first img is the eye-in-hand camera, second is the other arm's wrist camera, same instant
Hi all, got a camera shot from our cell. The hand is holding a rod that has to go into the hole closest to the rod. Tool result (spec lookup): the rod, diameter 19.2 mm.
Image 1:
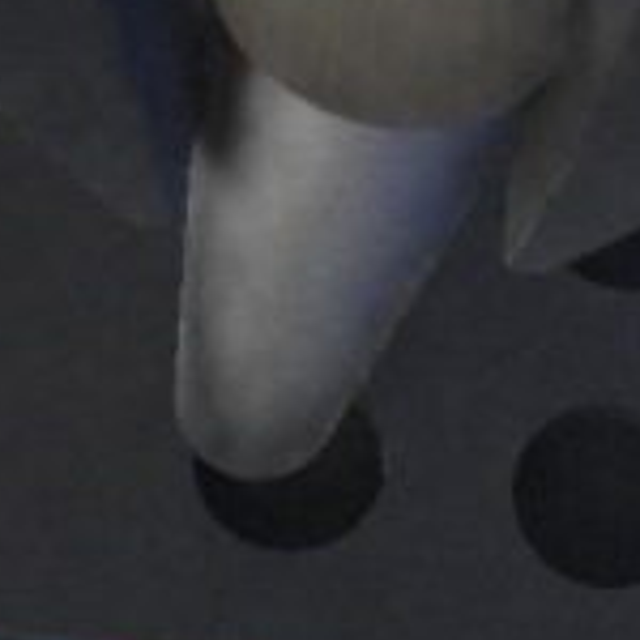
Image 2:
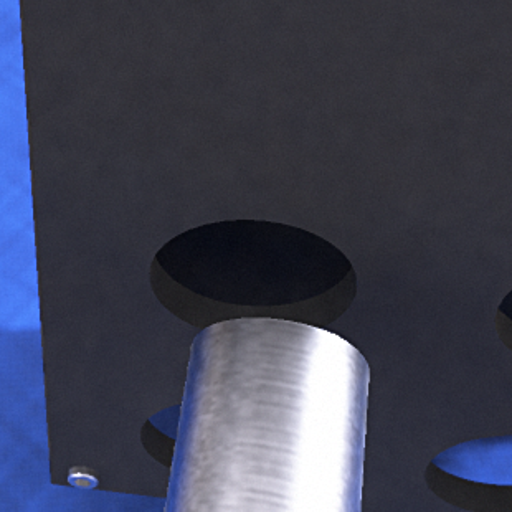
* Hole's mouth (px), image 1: [289, 456]
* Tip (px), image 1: [256, 399]
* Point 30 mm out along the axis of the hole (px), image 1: [293, 379]
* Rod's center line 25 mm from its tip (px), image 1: [274, 344]
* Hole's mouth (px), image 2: [251, 283]
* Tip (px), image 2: [278, 362]
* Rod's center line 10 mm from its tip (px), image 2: [268, 448]
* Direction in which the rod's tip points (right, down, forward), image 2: [0.22, -0.78, 0.59]
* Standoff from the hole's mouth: 13.2 mm
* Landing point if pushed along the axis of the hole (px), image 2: [279, 264]
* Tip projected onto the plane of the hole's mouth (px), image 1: [257, 431]

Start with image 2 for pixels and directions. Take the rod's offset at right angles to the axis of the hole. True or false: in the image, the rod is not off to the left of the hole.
True

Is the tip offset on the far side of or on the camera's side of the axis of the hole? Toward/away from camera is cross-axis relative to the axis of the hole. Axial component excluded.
Camera's side

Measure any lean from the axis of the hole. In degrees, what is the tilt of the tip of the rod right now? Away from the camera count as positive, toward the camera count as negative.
-4.7°

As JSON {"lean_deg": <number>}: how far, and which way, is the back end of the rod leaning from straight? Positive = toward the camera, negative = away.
{"lean_deg": -4.7}

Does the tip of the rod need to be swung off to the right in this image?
No.

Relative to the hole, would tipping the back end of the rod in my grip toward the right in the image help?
Yes

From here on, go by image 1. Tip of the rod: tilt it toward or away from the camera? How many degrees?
Toward, 5.3°

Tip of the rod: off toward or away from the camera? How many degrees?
Away, 5.3°
